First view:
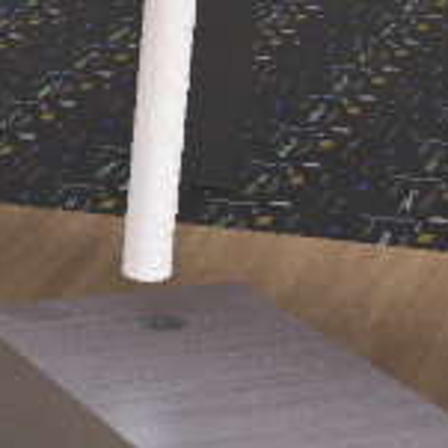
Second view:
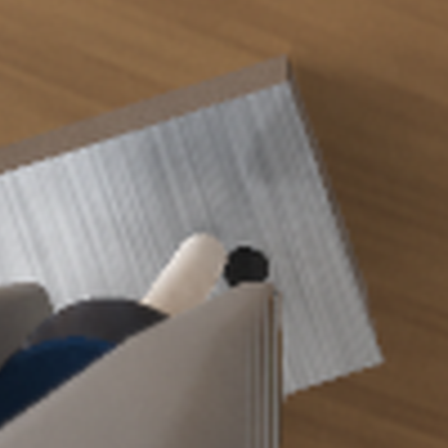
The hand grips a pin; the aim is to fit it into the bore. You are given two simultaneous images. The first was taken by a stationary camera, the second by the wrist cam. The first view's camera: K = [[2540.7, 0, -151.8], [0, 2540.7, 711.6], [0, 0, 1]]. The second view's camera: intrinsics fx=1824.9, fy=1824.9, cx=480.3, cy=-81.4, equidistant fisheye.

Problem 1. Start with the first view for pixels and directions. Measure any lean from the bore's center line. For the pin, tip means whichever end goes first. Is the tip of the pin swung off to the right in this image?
No.
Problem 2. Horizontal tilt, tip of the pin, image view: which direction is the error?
Left
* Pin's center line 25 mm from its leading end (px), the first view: (167, 29)
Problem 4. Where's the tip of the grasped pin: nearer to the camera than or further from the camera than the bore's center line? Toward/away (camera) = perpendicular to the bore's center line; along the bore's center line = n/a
Nearer
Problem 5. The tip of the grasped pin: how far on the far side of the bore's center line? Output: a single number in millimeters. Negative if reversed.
-4.6
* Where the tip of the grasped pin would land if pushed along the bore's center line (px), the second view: (205, 245)
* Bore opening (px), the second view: (245, 269)
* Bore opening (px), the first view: (161, 323)
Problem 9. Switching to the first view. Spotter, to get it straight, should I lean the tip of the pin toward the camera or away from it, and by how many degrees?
Toward the camera, 4°
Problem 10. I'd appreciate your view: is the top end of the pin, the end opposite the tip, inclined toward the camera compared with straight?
Yes
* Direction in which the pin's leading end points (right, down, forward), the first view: [-0.02, 0.85, 0.52]
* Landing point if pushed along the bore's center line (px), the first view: (142, 336)
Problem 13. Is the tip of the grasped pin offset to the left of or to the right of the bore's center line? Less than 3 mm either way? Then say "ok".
ok
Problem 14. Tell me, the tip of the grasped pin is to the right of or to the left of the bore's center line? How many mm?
Left, 1.9 mm
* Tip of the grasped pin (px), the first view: (145, 272)
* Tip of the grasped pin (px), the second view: (202, 257)
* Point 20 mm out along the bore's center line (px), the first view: (173, 133)
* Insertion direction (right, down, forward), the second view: [-0.11, 0.01, 0.99]
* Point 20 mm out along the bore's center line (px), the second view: (241, 307)
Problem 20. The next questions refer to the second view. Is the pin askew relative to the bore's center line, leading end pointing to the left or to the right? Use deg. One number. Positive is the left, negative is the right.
-4
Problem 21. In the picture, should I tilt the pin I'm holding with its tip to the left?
Yes
